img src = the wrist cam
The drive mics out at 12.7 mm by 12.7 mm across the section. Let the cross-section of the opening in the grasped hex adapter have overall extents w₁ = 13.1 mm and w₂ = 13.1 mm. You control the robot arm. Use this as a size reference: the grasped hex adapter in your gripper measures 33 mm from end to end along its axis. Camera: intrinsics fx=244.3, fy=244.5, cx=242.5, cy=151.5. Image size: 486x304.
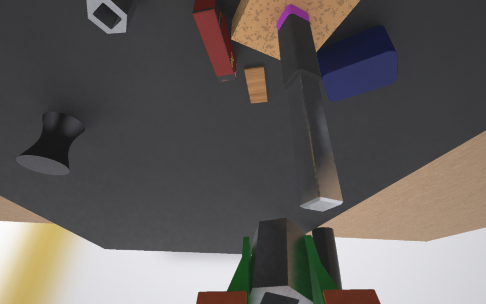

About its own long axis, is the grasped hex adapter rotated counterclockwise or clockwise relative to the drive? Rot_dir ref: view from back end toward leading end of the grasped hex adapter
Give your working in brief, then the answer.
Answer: Across its leading end, its midline runs from [256, 230] to [301, 240]
Matched to the drive, that would run from [258, 225] to [298, 244]
So it's rolled about 16° counterclockwise
=> Counterclockwise

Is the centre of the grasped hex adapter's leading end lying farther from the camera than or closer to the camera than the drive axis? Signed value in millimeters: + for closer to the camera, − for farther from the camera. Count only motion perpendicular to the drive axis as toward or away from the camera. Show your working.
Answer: Leading end at [278, 235], drive at [321, 206]
Gap along the axis ≈ 5.9 mm
Pushed straight on, it lands at [277, 223]
Its miss has a component of 14.8 px farther from the camera
Scale that way ≈ 0.62 px/mm
Offset = 14.8 / 0.62 = 23.9 mm
=> -23.9

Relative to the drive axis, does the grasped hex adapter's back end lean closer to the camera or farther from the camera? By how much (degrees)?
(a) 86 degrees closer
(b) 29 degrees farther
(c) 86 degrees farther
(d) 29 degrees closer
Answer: d
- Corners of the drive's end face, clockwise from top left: [302, 208], [319, 200], [341, 204], [322, 211]
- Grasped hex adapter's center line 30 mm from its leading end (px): [278, 297]
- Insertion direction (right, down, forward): [0.01, -0.86, 0.51]
